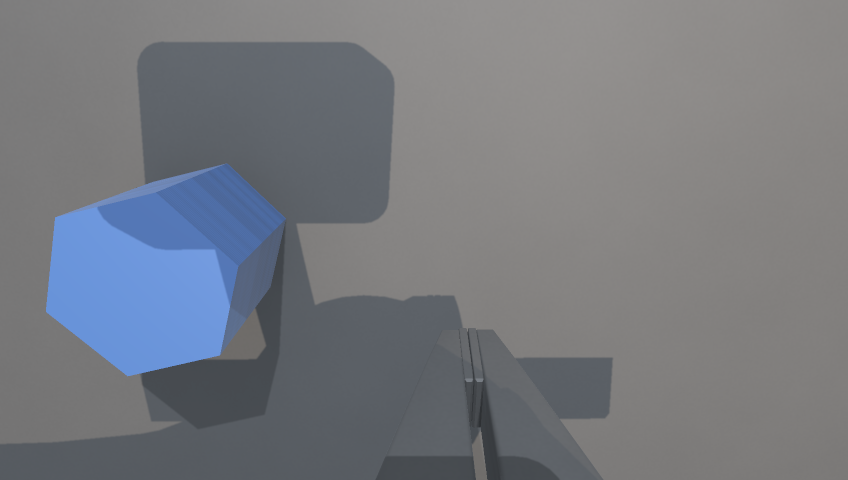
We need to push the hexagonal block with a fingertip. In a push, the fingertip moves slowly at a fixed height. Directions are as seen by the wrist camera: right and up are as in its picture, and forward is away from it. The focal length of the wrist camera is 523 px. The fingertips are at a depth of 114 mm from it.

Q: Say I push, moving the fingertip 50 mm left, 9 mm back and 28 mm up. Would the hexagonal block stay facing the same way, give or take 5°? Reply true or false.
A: false

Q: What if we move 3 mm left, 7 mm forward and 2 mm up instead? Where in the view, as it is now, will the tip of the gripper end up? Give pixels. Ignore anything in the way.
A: (452, 336)

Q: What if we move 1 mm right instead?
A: (472, 350)

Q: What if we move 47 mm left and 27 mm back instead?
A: (199, 383)

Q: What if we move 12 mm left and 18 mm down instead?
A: (409, 431)
